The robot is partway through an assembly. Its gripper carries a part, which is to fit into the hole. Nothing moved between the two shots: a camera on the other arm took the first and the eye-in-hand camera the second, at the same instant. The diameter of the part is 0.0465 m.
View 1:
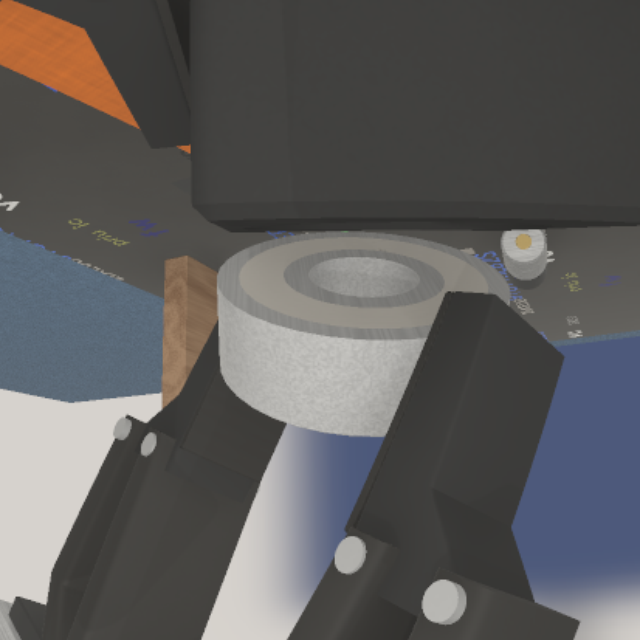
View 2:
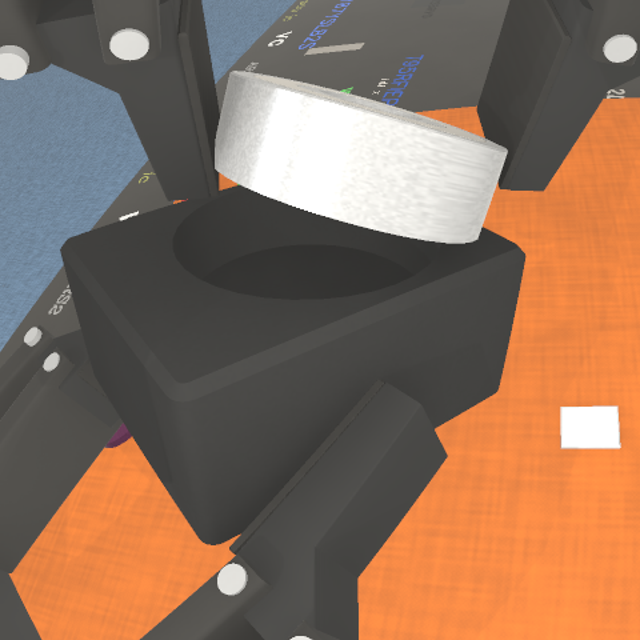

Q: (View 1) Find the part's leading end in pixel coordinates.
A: (364, 275)
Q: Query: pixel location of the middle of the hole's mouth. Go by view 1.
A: (399, 226)
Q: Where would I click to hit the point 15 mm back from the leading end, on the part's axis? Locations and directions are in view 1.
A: (359, 359)
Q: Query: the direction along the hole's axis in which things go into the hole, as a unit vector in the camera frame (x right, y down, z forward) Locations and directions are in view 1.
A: [-0.02, -0.99, -0.15]
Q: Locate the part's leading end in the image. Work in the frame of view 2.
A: (347, 189)
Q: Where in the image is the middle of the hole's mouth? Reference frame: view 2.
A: (306, 228)
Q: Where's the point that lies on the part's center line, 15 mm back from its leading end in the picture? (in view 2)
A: (371, 105)
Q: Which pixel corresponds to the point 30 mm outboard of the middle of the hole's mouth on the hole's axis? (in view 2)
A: (300, 59)
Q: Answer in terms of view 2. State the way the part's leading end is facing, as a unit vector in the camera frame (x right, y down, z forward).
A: [-0.23, 0.84, 0.50]
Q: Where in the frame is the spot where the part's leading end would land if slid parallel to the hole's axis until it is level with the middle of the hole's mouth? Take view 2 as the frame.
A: (347, 230)
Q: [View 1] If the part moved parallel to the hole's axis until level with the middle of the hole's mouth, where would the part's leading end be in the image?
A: (363, 227)
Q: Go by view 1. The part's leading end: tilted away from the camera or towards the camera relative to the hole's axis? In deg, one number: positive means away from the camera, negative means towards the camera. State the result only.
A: -18
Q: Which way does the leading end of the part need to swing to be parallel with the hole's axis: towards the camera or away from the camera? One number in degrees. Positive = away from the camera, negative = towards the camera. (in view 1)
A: +18
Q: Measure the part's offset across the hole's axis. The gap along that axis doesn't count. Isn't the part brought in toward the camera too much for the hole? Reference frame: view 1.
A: No
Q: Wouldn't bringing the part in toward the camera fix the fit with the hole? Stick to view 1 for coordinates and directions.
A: Yes
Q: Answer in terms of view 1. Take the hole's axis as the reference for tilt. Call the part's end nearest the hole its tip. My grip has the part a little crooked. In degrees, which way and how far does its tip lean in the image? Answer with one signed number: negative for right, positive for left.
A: -4°
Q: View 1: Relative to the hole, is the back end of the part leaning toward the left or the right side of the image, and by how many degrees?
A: Toward the left side, 4 degrees
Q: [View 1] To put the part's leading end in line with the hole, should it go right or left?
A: right
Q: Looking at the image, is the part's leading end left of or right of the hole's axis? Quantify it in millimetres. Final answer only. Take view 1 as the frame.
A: left, 5.5 mm
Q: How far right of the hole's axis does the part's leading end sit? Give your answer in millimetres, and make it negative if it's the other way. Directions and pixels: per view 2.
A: +7.1
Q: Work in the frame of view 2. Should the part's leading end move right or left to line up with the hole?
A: left
